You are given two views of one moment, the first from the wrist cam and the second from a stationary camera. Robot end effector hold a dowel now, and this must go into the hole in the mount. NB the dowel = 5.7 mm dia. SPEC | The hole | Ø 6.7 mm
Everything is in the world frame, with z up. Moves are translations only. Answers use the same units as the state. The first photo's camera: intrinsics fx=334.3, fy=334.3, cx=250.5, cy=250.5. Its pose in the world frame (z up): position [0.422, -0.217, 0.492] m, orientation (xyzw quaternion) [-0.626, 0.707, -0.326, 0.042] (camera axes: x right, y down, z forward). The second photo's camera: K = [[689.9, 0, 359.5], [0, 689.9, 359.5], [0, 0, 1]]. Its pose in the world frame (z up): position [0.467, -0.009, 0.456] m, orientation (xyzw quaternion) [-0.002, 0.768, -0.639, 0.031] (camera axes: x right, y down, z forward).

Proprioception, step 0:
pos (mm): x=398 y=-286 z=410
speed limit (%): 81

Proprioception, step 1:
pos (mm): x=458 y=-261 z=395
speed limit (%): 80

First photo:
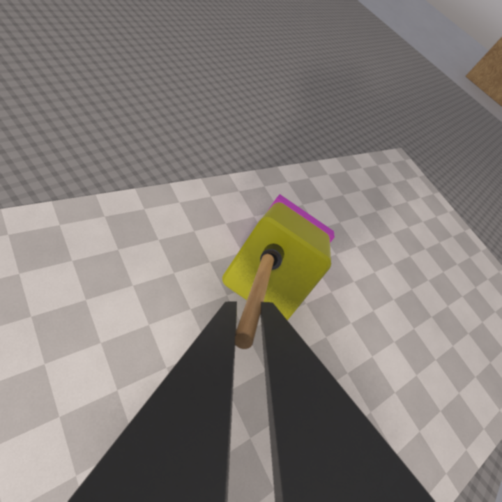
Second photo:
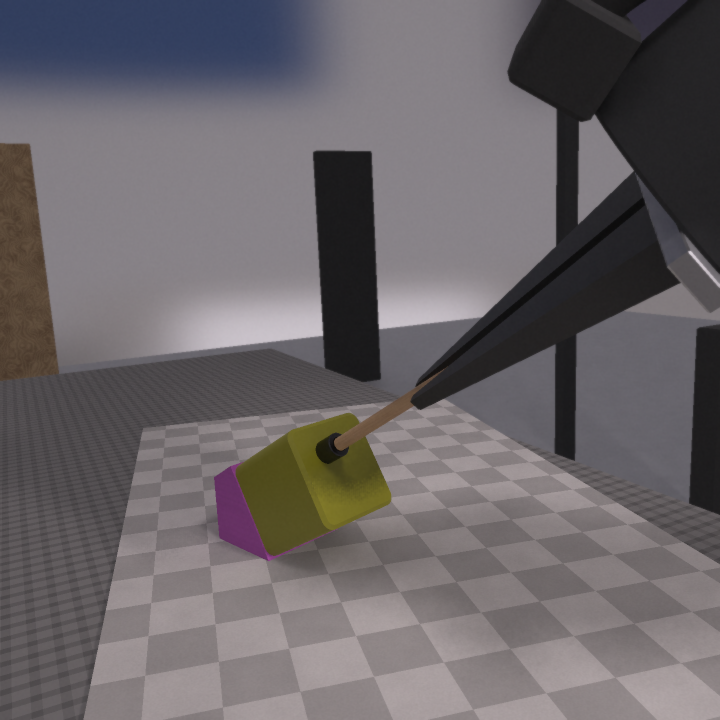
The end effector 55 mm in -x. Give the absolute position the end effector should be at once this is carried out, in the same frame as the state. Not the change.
x=403 y=-261 z=395
